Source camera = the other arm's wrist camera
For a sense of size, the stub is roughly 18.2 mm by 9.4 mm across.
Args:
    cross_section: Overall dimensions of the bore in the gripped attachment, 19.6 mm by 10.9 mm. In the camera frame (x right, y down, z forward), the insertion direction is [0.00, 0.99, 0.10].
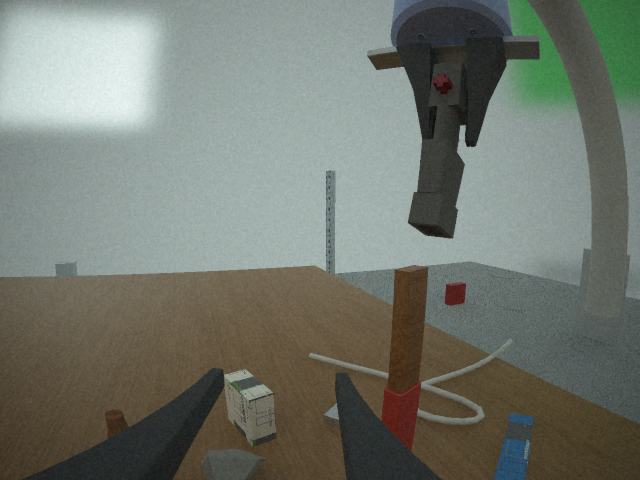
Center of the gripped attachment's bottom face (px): [431, 231]
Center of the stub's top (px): [411, 268]
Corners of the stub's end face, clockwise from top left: [394, 269], [414, 264], [428, 267], [409, 272]
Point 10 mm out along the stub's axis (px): [412, 248]
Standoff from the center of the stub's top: 18.9 mm
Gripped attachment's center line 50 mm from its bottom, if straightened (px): [431, 134]
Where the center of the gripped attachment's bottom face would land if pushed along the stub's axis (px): [429, 267]
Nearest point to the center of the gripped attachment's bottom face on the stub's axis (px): [413, 231]
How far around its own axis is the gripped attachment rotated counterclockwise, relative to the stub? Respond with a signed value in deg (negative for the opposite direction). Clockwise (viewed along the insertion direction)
8
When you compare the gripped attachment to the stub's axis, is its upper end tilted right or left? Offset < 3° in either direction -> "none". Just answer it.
Right
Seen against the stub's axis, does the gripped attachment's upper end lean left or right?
Right
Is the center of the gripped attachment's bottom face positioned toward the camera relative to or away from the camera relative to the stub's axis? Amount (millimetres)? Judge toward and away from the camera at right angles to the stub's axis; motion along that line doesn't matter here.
Hard to tell from this view: somewhere between 3.0 mm away and 15.0 mm away. I'd look again from closer, or from another side.
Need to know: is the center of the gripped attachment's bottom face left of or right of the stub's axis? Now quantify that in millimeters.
Right, 9.4 mm
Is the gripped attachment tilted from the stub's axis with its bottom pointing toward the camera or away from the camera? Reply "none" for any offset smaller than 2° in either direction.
Toward
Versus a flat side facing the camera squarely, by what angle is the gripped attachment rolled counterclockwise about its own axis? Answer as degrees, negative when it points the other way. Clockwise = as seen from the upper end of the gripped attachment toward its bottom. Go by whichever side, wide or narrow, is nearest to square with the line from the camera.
-23
